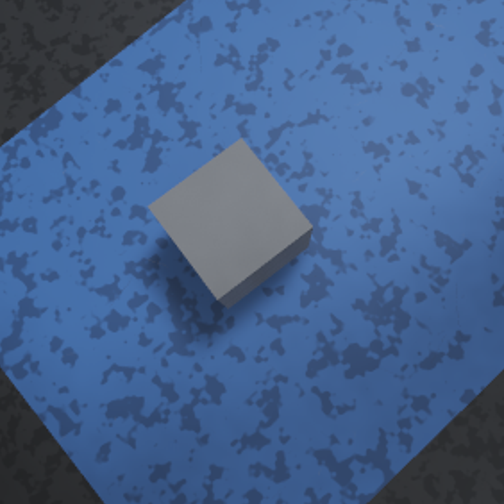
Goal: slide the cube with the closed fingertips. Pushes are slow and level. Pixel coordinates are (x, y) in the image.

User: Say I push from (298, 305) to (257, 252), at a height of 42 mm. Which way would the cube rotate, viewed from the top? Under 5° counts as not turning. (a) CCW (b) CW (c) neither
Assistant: c
